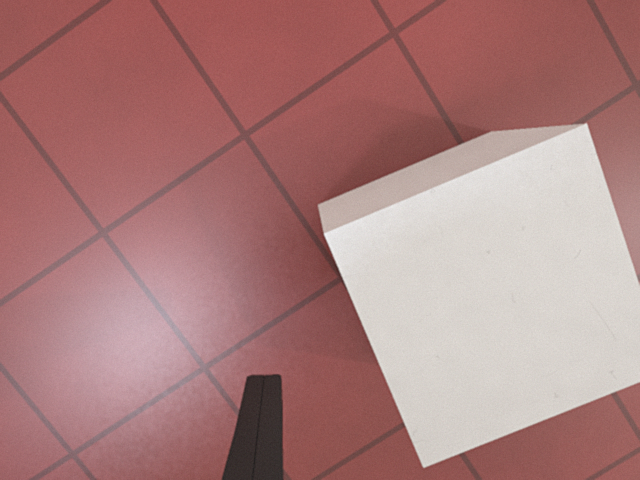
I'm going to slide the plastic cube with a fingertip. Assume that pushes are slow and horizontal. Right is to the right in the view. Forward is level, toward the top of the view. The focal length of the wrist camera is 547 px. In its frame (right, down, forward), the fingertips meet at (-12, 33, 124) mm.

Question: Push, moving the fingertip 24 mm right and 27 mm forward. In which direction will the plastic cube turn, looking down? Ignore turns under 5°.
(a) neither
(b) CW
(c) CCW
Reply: b

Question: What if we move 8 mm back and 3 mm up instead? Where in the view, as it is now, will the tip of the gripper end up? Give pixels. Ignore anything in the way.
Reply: (265, 424)

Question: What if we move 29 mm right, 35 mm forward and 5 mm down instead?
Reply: (392, 228)

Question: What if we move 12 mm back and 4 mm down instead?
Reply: (267, 427)

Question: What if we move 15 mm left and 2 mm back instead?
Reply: (199, 392)

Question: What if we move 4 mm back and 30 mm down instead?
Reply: (273, 352)
